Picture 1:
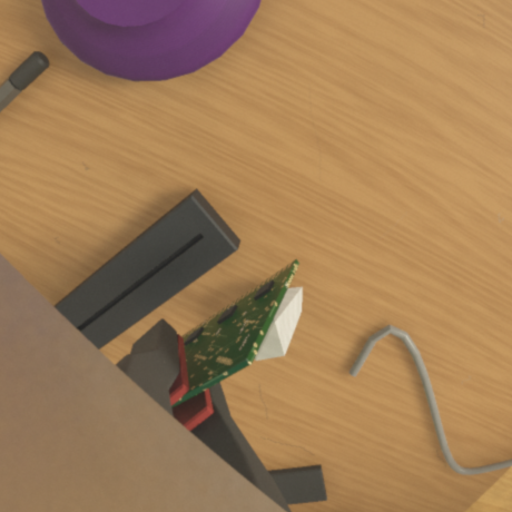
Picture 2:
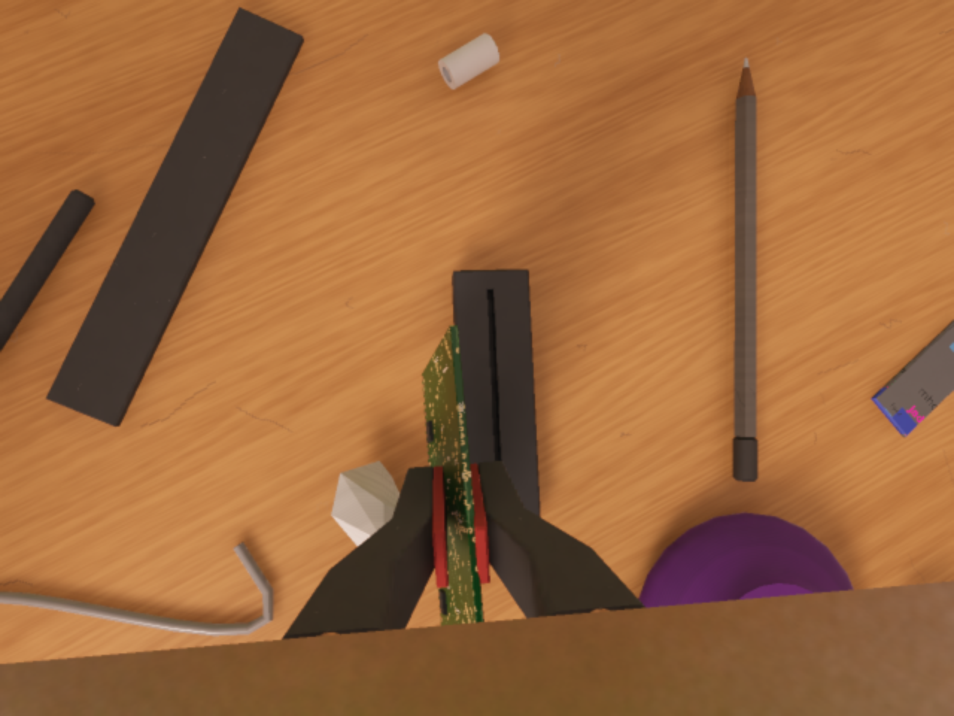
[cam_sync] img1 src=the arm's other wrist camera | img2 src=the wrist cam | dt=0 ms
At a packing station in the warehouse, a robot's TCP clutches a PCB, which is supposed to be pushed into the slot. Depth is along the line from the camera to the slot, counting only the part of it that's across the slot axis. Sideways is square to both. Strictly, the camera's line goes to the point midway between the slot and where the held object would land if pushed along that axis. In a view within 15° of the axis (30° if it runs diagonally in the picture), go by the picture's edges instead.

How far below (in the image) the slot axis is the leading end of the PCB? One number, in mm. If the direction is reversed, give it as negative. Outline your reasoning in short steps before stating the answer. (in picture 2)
Leading end at (433, 494), slot at (495, 397)
Gap along the axis ≈ 16.6 mm
Pushed straight in, it lands at (431, 486)
Its miss has a component of 88.0 px toward the bottom of the picture
Scale that way ≈ 3.29 px/mm
Offset = 88.0 / 3.29 = 26.7 mm
So: 26.7
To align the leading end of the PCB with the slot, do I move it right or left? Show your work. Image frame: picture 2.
Leading end at (433, 494), slot at (495, 397)
Gap along the axis ≈ 16.6 mm
Pushed straight in, it lands at (431, 486)
Its miss has a component of 63.4 px left
Scale that way ≈ 3.25 px/mm
Offset = 63.4 / 3.25 = 19.5 mm
So: right
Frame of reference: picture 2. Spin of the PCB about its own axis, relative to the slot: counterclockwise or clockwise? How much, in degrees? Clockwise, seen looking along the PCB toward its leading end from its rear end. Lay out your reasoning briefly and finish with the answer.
Across its leading end, its midline runs from (424, 379) to (443, 619)
Matched to the slot, that would run from (427, 378) to (439, 620)
So it's rolled about 2° counterclockwise
So: counterclockwise, 2 degrees
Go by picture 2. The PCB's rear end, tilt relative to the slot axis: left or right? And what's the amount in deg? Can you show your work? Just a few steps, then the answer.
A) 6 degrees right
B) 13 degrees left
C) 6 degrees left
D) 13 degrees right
Leading end at (433, 494)
50 mm back along its center line: (465, 495)
If it were straight, that would be at (440, 534)
The difference has a component of 25.1 px right
At about 5.1 px/mm, that's 25.1 / 5.1 = 4.9 mm
Its rear end leans asin(4.9 / 50) = 6° that way, so its leading end points left
So: A
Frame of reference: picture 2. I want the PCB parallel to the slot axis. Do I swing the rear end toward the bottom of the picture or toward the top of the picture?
down
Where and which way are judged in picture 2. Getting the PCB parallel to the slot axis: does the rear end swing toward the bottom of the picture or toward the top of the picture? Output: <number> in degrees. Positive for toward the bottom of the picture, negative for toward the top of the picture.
9
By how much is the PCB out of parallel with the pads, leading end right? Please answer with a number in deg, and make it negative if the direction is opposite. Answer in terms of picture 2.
-9
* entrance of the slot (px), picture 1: (131, 289)
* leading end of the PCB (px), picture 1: (215, 316)
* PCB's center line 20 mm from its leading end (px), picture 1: (193, 348)
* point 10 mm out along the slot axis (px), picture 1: (122, 301)
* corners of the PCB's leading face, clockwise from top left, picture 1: (149, 356), (293, 260), (296, 265), (152, 360)
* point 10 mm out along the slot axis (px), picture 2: (499, 397)
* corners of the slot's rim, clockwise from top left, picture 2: (487, 292), (493, 292), (503, 505), (496, 505)
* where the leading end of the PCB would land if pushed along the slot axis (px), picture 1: (222, 293)
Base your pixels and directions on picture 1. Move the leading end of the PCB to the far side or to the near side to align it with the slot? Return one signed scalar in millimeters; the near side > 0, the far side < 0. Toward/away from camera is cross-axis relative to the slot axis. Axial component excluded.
-15.0
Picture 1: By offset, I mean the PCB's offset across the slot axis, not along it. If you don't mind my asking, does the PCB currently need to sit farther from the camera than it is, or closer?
farther
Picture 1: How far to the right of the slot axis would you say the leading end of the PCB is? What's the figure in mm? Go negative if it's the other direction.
29.5
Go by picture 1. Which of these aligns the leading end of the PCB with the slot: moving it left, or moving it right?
left
